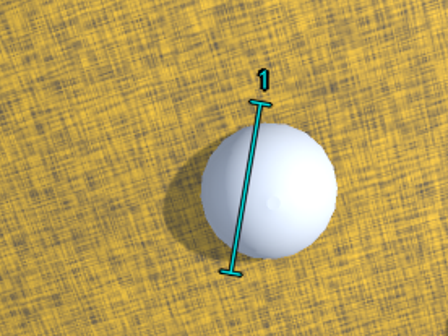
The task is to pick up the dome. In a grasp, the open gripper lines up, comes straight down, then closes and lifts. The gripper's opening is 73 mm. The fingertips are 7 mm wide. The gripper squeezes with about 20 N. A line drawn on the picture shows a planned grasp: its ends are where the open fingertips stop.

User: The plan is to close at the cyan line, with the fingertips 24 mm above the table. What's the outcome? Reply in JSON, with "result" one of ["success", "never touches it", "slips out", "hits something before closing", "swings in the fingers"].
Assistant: {"result": "slips out"}
